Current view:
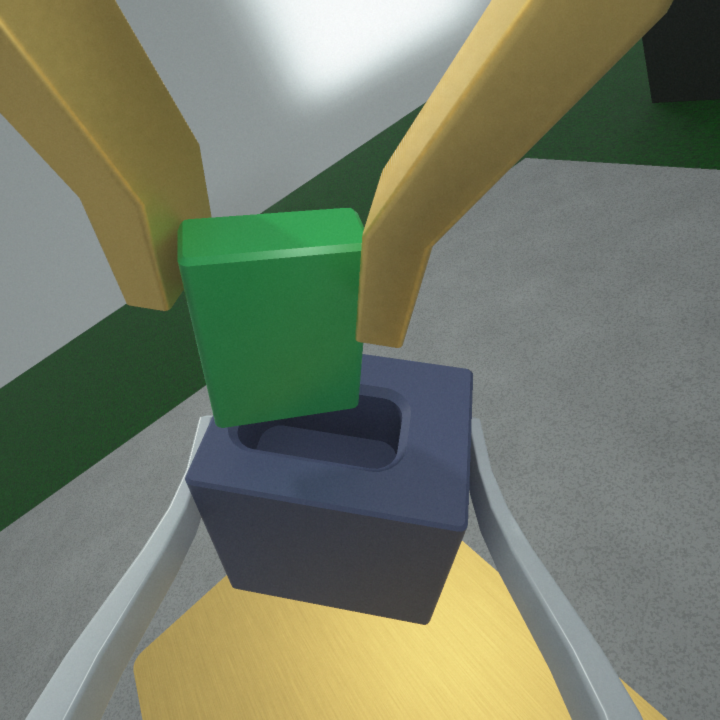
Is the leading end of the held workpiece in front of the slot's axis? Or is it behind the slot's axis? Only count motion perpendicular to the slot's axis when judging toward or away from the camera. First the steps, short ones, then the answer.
Leading end at x=285, y=397, slot at x=321, y=417
Gap along the axis ≈ 10.7 mm
Pushed straight in, it lands at x=289, y=425
Its miss has a component of 3.9 px toward the viewer
Scale that way ≈ 3.31 px/mm
Offset = 3.9 / 3.31 = 1.2 mm
So: in front
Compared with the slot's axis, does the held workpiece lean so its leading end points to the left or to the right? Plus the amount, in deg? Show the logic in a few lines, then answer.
Leading end at x=285, y=397
30 mm back along its center line: x=278, y=294
If it were straight, that would be at x=272, y=297
The difference has a component of 5.9 px to the right
At about 5.41 px/mm, that's 5.9 / 5.41 = 1.1 mm
Its rear end leans asin(1.1 / 30) = 2° that way, so its leading end points to the left
So: 2° left
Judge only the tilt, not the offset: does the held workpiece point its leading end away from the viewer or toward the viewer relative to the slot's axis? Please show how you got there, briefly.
If it were straight, the held workpiece would be seen about 39° from end-on
It's seen about 40° from end-on
Its rear end leans 40 - 39 = 1° away from the viewer, so its leading end points toward the viewer
So: toward
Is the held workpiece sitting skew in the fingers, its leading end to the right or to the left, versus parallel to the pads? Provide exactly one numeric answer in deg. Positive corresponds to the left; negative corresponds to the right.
0
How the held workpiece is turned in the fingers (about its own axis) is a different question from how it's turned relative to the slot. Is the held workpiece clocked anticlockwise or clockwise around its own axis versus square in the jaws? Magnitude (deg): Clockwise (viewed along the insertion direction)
23° anticlockwise
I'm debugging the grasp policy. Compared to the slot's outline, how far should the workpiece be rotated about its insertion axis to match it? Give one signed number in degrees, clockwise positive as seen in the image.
23°
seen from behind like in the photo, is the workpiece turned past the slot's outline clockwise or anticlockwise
anticlockwise
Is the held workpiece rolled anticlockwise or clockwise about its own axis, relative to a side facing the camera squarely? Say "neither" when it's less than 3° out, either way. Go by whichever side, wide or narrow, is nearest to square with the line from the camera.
anticlockwise
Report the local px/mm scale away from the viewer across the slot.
3.3
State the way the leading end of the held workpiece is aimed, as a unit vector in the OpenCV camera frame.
[-0.06, 0.70, 0.71]
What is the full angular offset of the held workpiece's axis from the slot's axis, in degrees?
3
